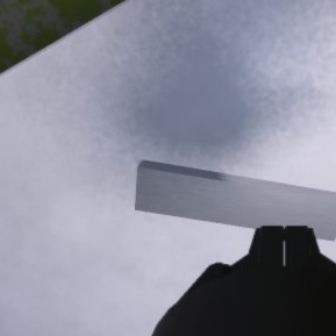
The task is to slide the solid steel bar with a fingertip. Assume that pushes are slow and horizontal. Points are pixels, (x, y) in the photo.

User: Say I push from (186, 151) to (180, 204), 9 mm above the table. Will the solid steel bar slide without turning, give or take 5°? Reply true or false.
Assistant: false
